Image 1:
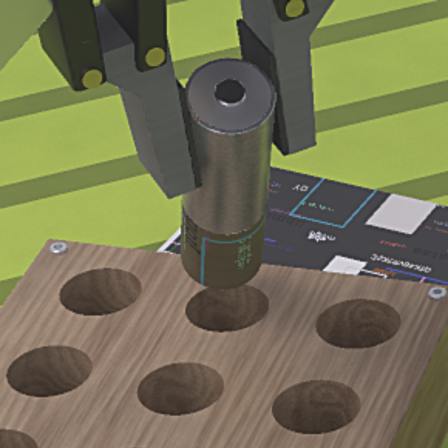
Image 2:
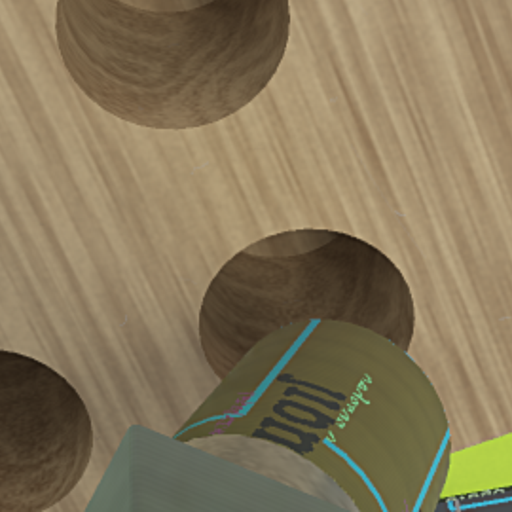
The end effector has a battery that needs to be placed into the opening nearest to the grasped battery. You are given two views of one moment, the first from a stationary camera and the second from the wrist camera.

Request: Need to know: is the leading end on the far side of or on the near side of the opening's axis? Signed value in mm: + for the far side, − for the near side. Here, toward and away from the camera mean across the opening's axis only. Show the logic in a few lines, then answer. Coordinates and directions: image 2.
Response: Image 2: leading end at (335, 431), opening at (306, 323)
Image 1: leading end at (221, 255), opening at (227, 307)
Let g be the gap along the axis, d the offset away from image 2's camera, and s the offset to the right in image 2
s ≈ 0.7 mm
In image 2 it looks 9.7 mm out along the axis: 0.57 g + 0.82 d = 9.7
In image 1 it looks 13.4 mm out along the axis: 0.82 g + 0.47 d + 0.32 s = 13.4
Solving: g = 15.4 mm, d = 1.1 mm
=> 1.1
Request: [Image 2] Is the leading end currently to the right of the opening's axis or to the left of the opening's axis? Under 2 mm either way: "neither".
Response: neither
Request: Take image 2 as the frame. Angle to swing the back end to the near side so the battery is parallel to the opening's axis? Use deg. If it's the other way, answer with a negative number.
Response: -19
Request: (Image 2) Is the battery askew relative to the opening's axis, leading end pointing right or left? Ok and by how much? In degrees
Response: right, 18 deg
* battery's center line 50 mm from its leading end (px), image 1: (227, 144)
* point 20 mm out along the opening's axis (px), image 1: (219, 242)
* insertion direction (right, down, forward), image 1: [0.07, 0.74, 0.67]
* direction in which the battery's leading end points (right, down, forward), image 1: [-0.06, 0.39, 0.92]
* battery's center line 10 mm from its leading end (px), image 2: (306, 477)
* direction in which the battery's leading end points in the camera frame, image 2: [0.36, -0.08, 0.93]
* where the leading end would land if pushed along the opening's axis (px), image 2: (316, 333)
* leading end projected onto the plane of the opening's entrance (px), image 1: (227, 303)
